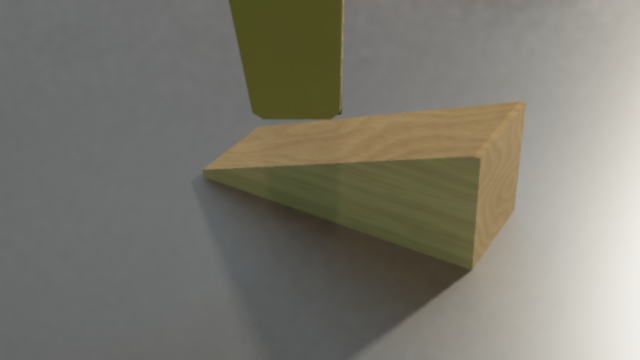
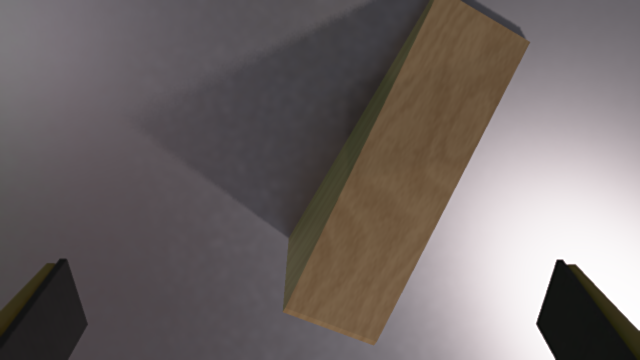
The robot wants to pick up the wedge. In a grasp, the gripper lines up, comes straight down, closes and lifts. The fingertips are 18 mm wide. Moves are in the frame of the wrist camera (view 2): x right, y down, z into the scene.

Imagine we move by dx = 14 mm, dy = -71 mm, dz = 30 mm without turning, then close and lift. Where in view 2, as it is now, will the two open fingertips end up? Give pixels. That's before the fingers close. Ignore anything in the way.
(187, 1) and (541, 4)

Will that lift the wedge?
No.

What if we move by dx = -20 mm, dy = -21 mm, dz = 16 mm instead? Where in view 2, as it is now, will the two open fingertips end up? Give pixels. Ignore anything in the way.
(30, 187) and (431, 189)

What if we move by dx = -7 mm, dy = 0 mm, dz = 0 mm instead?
(45, 292) and (511, 292)

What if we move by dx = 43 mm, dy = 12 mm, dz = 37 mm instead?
(299, 304) and (634, 304)

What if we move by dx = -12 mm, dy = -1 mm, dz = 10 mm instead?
(49, 279) and (473, 279)

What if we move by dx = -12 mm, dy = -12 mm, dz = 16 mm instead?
(63, 223) and (462, 224)
